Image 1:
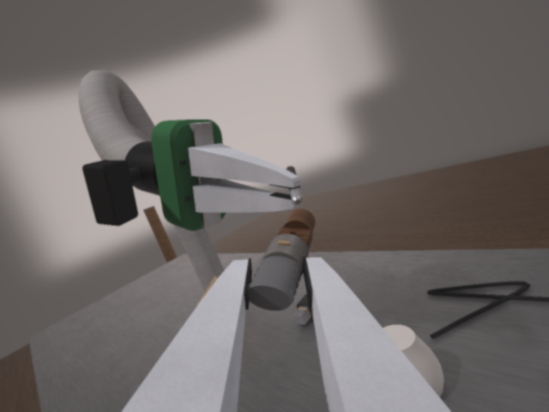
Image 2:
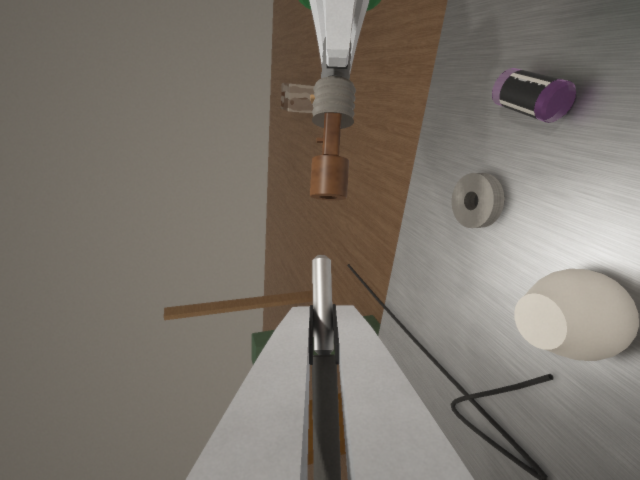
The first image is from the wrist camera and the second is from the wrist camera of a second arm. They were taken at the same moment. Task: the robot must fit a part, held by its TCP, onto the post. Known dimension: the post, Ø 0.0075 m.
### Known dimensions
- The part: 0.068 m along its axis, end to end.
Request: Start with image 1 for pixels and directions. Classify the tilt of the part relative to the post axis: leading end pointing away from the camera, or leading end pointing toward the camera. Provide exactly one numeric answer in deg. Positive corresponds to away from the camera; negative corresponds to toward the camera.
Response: -2
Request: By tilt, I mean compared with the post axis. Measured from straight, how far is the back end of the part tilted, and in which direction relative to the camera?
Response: 2°, away from the camera
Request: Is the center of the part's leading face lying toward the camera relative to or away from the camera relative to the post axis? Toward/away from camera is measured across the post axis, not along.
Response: Away
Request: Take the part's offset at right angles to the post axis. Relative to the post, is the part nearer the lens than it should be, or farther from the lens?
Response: Farther
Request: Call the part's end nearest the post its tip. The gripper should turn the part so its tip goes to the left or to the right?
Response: So the tip goes to the left.
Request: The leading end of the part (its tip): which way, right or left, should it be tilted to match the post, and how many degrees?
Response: Left, 16°
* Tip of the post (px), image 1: [297, 202]
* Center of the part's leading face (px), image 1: [301, 221]
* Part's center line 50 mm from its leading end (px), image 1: [280, 270]
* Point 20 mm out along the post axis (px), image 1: [300, 211]
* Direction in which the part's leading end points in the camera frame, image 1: [0.27, -0.38, 0.88]
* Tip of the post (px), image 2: [321, 256]
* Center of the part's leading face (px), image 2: [328, 197]
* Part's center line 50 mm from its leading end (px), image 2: [335, 83]
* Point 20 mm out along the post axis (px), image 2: [320, 210]
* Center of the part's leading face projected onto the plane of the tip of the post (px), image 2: [330, 256]
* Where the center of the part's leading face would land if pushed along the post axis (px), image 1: [298, 207]
